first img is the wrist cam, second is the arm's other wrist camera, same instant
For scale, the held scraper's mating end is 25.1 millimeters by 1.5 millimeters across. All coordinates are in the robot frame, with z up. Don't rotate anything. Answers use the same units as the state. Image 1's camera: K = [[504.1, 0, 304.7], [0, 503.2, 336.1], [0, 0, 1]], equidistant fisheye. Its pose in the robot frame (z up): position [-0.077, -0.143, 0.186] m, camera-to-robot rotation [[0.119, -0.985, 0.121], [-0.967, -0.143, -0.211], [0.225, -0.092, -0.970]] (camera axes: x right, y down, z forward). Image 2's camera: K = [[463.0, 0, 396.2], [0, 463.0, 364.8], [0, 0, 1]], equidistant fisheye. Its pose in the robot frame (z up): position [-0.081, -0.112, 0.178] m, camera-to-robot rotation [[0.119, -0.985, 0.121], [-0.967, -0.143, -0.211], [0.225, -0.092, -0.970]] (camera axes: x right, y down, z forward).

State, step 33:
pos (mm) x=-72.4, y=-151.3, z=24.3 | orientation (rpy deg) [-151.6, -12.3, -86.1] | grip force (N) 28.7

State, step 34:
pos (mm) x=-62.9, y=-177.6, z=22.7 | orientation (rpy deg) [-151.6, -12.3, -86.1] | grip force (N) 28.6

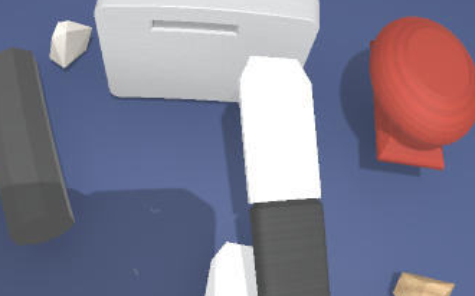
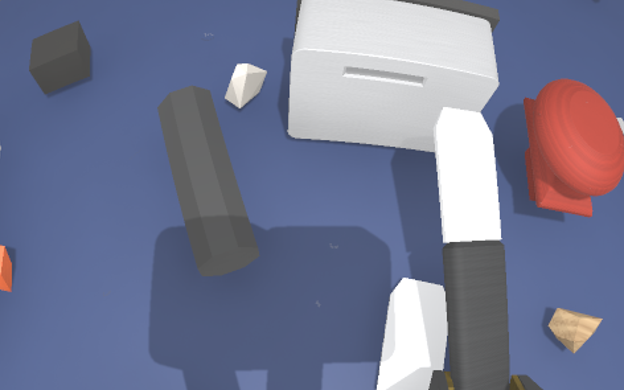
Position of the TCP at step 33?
x=-72.4, y=-151.3, z=24.3
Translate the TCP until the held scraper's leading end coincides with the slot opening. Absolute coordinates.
x=-52.6, y=-150.3, z=18.5
